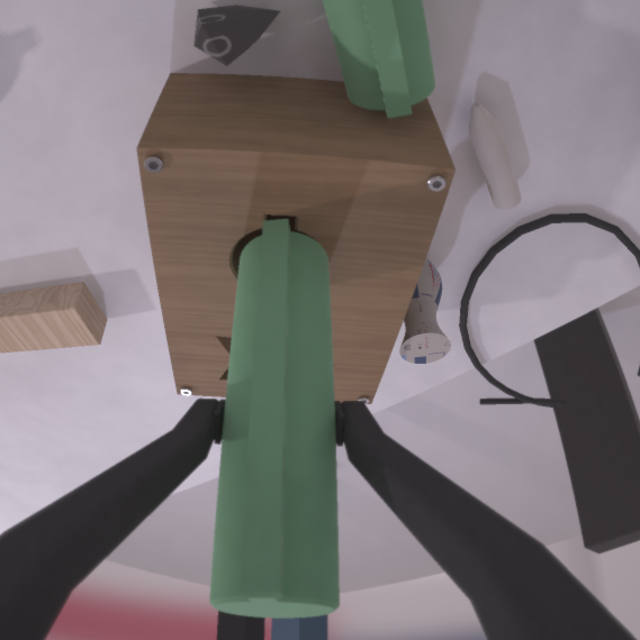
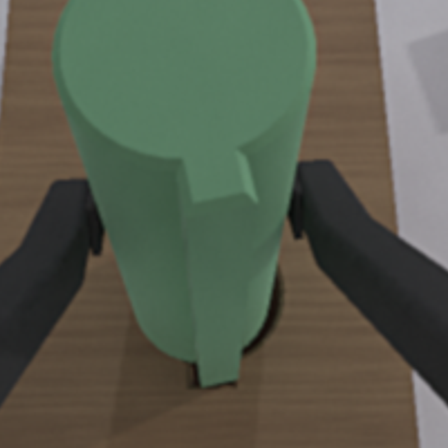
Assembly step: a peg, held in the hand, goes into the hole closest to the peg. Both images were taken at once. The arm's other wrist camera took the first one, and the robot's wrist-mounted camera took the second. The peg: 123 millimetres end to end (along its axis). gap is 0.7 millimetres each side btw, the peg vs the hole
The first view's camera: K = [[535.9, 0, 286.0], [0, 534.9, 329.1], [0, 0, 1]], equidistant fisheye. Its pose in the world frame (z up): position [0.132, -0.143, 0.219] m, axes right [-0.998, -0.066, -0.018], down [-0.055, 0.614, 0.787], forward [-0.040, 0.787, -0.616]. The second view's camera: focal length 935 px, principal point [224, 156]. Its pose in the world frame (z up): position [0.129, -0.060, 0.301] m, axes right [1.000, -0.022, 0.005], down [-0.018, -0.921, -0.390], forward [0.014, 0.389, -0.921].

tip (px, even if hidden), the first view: [284, 262]
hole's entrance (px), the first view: [277, 263]
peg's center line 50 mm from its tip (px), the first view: [280, 374]
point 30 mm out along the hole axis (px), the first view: [275, 325]
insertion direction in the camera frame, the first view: [0.02, -0.79, 0.62]
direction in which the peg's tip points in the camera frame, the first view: [0.02, -0.79, 0.62]
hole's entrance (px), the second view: [210, 291]
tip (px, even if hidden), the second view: [201, 295]
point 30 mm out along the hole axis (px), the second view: [209, 255]
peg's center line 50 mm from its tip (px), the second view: [196, 230]
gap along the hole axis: 0.2 mm
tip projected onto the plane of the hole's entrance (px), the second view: [201, 295]
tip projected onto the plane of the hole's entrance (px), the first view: [284, 261]
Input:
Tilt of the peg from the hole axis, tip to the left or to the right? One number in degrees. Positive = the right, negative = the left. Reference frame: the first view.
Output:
0
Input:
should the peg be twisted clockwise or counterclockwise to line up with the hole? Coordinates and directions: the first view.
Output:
clockwise
